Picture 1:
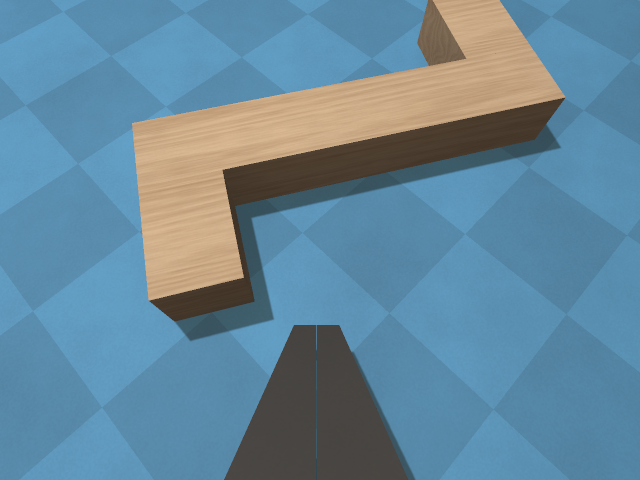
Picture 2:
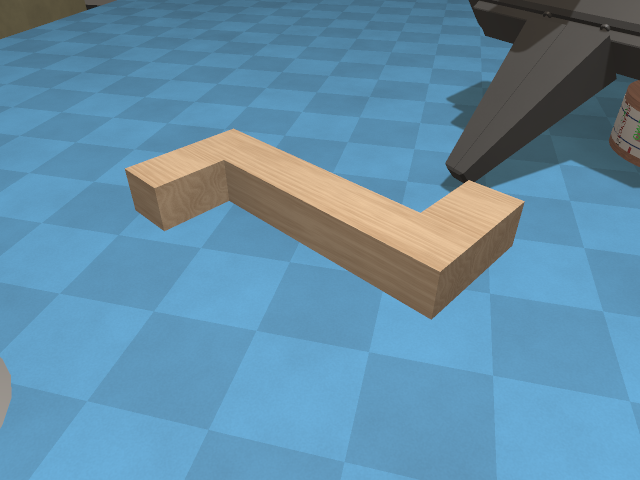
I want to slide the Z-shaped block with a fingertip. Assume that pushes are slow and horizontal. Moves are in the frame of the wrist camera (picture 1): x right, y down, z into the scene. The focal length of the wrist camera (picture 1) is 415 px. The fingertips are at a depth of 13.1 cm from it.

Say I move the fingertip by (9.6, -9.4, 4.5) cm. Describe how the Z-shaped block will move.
It slides, and turns counterclockwise by about 10° (seen from above).

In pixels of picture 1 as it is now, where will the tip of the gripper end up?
(544, 91)

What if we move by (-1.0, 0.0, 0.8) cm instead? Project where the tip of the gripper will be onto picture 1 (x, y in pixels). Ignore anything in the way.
(286, 332)

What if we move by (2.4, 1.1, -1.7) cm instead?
(403, 393)

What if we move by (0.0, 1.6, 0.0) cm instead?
(317, 388)

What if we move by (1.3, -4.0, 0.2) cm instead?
(356, 210)

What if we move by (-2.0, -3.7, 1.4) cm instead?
(259, 222)

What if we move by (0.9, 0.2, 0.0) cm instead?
(346, 343)
